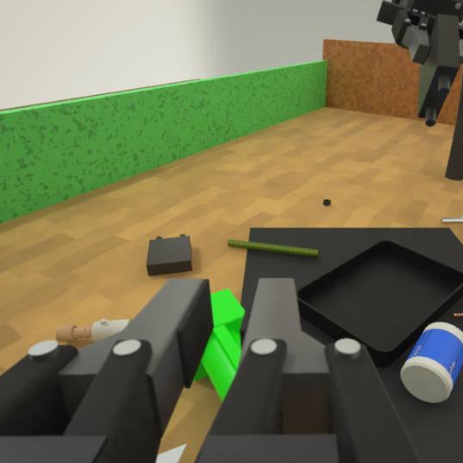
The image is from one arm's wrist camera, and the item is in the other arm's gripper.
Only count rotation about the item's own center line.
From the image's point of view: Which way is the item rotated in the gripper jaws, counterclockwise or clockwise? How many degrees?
counterclockwise, 9.0 degrees

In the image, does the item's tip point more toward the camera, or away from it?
toward

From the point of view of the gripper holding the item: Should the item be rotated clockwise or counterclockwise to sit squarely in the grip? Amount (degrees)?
counterclockwise, 9.0 degrees

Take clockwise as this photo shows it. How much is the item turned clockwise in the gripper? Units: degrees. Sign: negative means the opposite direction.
-9.0
